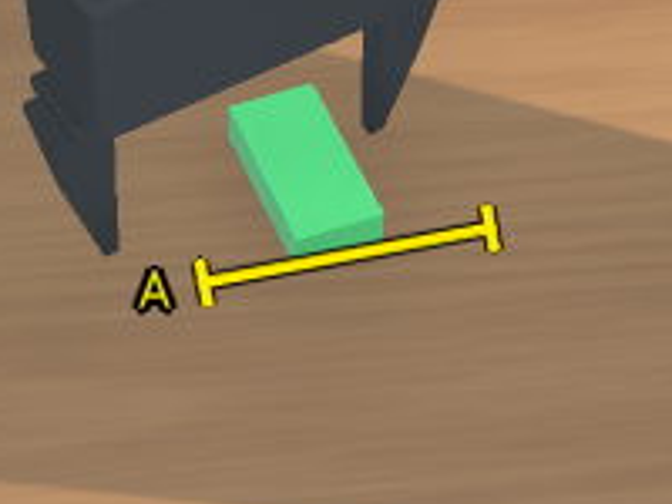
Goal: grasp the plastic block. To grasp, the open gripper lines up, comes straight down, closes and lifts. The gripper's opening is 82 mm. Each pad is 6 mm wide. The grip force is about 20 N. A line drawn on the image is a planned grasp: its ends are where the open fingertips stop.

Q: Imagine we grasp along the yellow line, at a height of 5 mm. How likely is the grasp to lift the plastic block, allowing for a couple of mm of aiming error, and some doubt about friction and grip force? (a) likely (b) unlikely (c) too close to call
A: b
